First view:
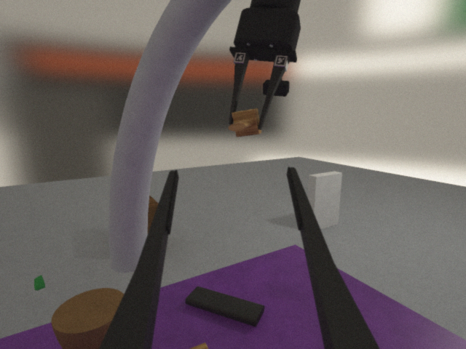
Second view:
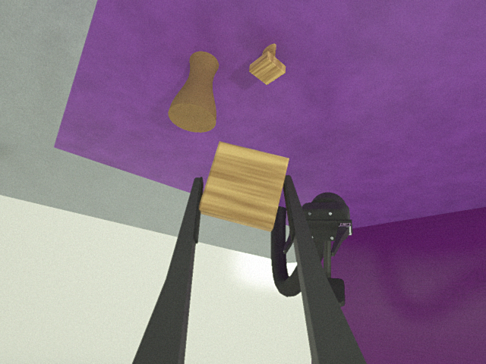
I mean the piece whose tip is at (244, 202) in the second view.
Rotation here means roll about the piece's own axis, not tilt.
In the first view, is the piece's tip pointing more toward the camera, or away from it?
Toward

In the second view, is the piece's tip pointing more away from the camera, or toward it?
Away

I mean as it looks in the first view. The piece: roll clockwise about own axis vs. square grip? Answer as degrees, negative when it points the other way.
-16

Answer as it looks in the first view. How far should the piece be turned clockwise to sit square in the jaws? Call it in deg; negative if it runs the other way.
16

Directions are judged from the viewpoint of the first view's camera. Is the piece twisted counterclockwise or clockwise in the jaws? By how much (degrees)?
Counterclockwise, 16°
